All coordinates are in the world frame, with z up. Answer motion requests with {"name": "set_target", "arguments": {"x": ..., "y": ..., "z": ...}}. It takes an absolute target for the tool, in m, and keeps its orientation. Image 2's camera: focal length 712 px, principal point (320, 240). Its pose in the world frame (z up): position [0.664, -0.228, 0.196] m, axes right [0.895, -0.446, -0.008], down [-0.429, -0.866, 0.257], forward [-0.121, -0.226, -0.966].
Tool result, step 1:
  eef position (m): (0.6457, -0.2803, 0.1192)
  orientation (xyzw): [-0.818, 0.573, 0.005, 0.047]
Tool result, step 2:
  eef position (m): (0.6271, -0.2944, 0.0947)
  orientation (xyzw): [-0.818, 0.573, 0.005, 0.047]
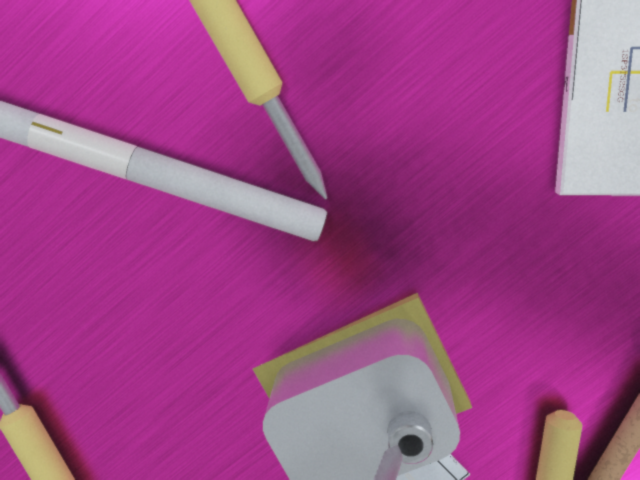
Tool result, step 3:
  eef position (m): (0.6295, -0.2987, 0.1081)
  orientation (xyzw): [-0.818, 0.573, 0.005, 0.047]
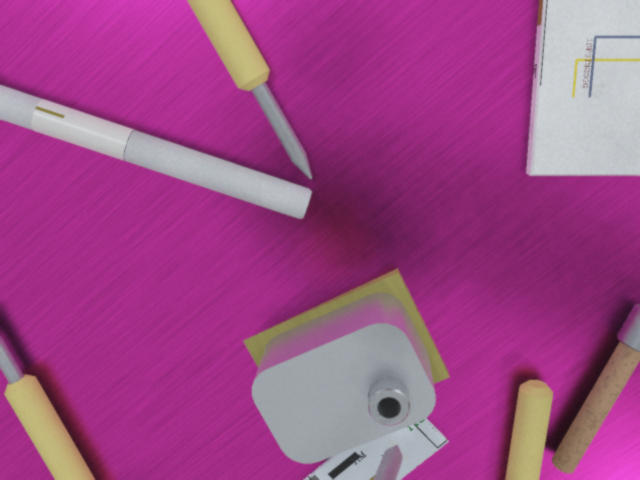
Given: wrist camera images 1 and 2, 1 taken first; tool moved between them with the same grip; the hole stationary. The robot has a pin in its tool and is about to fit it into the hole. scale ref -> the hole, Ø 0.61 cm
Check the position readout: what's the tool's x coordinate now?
0.6295
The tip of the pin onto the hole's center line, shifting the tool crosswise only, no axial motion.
{"name": "set_target", "arguments": {"x": 0.6286, "y": -0.2970, "z": 0.1080}}
